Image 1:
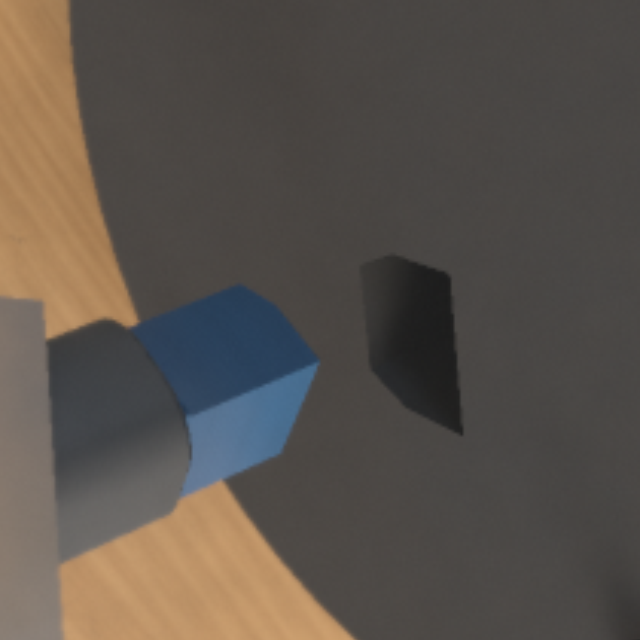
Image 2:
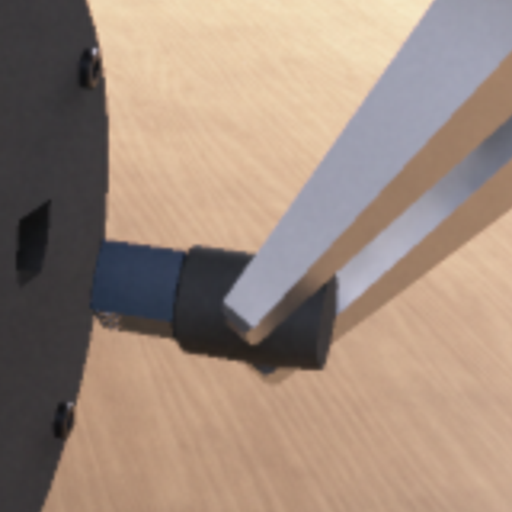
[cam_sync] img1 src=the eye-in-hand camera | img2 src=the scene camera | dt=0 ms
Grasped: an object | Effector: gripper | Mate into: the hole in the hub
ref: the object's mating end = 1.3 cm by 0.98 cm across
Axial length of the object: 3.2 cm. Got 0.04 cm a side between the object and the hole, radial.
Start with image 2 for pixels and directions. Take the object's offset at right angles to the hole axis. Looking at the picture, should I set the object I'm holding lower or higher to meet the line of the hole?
higher

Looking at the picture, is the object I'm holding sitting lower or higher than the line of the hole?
lower

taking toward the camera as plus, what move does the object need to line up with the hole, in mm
+1.1 mm

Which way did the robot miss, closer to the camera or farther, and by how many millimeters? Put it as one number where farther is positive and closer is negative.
+1.1 mm

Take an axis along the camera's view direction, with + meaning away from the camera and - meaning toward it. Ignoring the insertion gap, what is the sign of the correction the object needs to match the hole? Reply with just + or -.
-
